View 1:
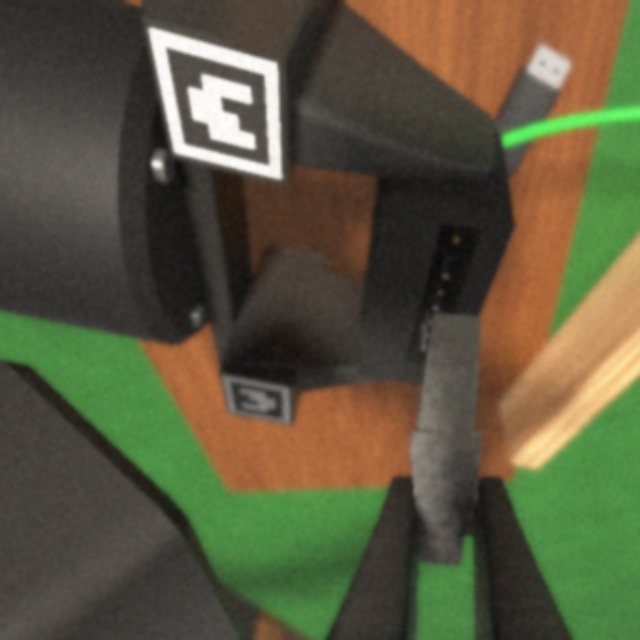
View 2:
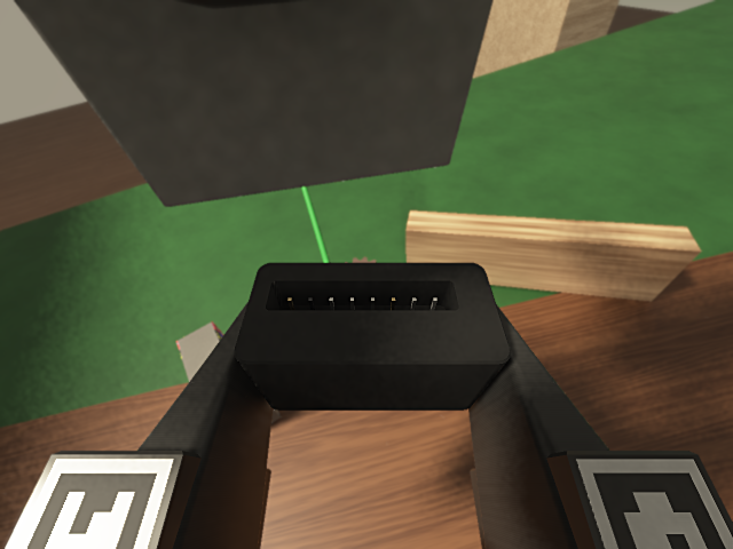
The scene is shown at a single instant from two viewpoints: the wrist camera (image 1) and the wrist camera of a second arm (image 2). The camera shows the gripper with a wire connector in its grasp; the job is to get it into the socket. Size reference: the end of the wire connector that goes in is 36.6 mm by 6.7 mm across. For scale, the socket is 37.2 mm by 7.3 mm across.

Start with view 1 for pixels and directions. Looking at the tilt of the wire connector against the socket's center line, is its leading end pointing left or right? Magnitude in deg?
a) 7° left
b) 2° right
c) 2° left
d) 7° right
d
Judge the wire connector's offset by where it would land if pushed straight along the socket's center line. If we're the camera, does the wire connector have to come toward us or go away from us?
away from us
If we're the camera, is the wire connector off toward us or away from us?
toward us
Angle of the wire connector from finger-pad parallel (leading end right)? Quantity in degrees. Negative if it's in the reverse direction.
5
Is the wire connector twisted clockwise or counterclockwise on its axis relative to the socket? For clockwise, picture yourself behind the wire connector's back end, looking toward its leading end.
counterclockwise
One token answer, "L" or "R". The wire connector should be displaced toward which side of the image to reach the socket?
L
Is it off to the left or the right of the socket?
right
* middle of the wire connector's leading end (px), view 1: [453, 396]
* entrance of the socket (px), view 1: [438, 306]
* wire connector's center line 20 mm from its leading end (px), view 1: [442, 505]
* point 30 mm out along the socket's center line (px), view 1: [442, 431]
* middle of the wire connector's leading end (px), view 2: [312, 170]
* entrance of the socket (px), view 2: [362, 295]
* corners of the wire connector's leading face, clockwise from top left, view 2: [169, 173], [434, 137], [451, 166], [164, 209]
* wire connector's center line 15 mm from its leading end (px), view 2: [289, 36]
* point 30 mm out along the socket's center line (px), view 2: [360, 152]
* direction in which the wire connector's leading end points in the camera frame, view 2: [0.00, 0.54, 0.84]
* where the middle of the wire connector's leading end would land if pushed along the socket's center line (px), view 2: [330, 292]
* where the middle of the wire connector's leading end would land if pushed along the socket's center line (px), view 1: [448, 281]
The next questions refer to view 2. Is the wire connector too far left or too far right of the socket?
left
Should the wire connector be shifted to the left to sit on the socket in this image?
No
